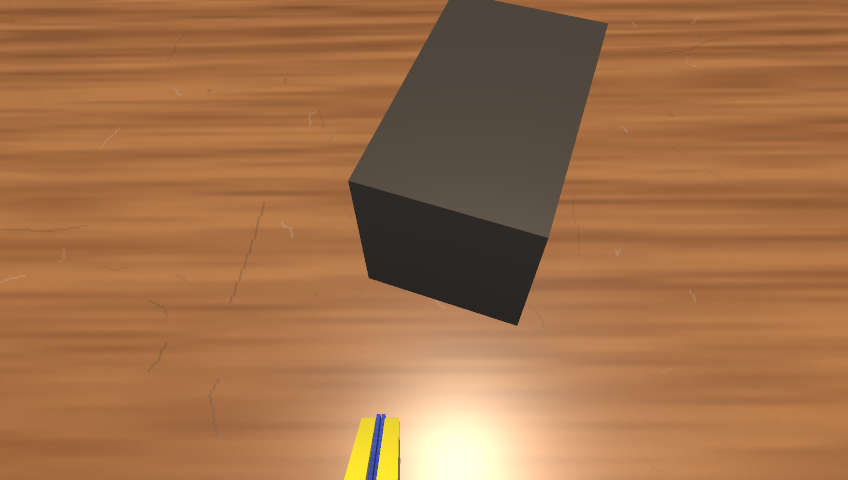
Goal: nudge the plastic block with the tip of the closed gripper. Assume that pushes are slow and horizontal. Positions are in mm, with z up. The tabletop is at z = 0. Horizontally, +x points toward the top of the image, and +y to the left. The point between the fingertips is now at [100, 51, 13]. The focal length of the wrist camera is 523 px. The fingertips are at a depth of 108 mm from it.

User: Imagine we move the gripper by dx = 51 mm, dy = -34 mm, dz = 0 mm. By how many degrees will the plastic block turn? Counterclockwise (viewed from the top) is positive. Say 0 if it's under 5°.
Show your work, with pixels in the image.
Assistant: The push goes from [382, 432] to [521, 227].
In the image, it goes mostly up.
The center of mass is at [484, 155]. Projected to the push's height, it's at [481, 175].
The push's line passes right of the center of mass.
Pushing up, right of the center of mass, turns it counterclockwise.
Answer: 19

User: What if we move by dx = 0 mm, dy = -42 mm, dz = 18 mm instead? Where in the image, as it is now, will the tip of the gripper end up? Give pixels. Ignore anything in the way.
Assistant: [608, 410]

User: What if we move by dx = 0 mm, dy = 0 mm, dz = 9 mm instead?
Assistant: [378, 422]

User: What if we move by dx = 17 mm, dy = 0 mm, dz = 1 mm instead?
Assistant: [384, 351]
